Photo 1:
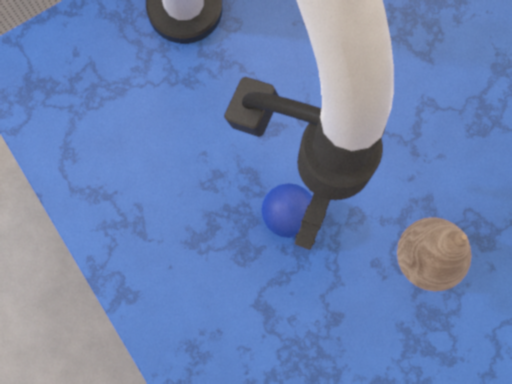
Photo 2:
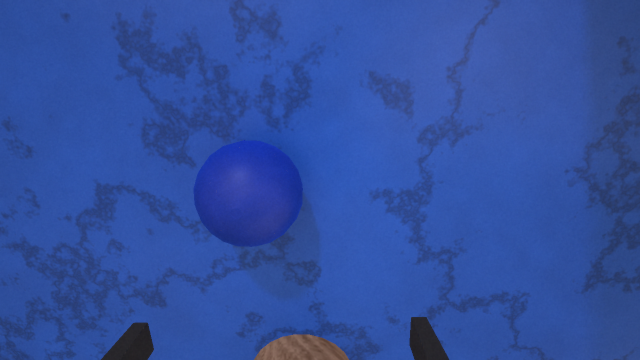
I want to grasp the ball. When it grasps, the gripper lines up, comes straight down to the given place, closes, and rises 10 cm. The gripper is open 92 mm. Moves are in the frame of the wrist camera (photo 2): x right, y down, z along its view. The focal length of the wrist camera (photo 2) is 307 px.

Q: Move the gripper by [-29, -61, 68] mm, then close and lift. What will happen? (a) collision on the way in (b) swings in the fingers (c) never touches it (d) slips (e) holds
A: e

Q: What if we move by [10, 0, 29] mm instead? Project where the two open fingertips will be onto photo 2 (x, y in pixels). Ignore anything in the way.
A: [208, 303] and [412, 299]

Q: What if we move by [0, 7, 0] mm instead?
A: [151, 355] and [410, 350]

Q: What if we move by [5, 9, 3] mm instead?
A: [168, 355] and [420, 351]

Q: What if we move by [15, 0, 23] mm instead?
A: [215, 309] and [429, 304]

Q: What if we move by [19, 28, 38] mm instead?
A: [234, 354] and [426, 350]

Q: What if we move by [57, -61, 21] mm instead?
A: [311, 168] and [529, 162]

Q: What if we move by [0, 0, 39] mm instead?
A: [195, 295] and [386, 291]
